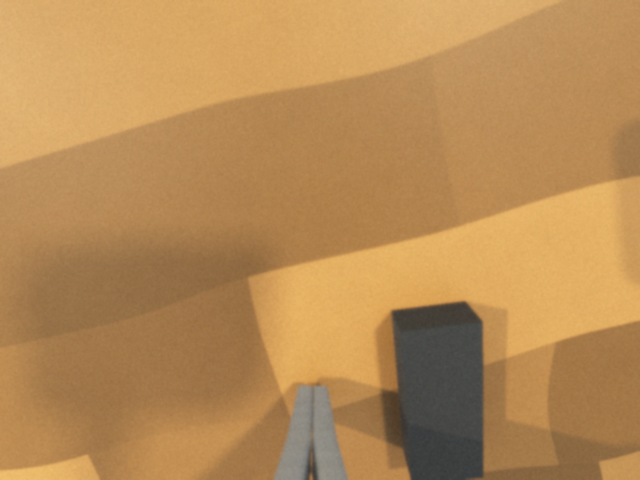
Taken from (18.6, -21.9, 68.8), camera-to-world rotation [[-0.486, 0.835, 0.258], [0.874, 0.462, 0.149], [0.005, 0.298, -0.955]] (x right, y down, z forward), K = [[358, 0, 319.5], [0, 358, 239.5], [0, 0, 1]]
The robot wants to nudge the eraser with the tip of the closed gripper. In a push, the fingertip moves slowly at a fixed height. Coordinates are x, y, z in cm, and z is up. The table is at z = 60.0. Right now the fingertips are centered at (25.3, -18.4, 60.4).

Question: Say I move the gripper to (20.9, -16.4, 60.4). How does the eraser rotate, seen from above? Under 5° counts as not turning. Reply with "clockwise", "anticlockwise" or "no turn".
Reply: clockwise
